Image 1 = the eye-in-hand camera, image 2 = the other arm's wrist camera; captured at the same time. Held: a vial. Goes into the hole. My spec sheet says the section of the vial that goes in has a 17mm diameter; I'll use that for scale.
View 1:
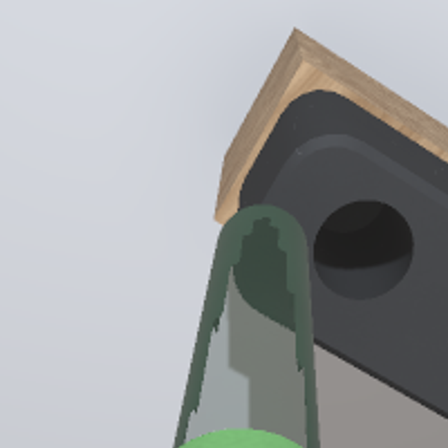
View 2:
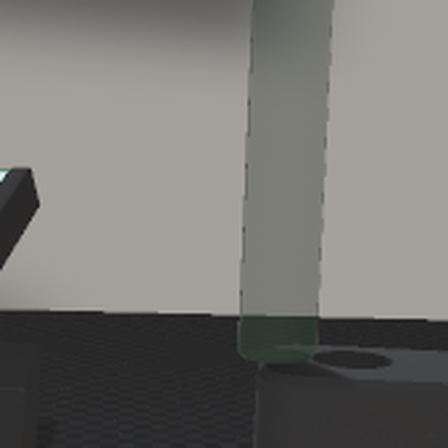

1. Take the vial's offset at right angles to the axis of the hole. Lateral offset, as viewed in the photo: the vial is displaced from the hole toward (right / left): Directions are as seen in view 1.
Left
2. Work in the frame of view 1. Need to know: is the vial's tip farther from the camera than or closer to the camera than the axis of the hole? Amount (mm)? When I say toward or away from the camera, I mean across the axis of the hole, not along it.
4 mm closer
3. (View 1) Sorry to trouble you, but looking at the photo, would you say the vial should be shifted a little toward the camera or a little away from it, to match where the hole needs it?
away
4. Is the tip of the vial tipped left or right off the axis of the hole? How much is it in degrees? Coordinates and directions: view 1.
1° right
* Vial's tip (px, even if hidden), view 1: [261, 249]
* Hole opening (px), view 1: [363, 251]
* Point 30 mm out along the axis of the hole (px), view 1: [379, 306]
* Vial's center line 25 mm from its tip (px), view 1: [258, 294]
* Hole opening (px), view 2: [352, 359]
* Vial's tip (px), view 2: [277, 355]
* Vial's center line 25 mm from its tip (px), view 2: [282, 242]
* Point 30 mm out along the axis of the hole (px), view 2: [361, 229]
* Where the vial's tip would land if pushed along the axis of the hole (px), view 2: [276, 364]
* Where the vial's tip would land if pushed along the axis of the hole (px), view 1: [261, 246]
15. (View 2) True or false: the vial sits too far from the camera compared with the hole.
False
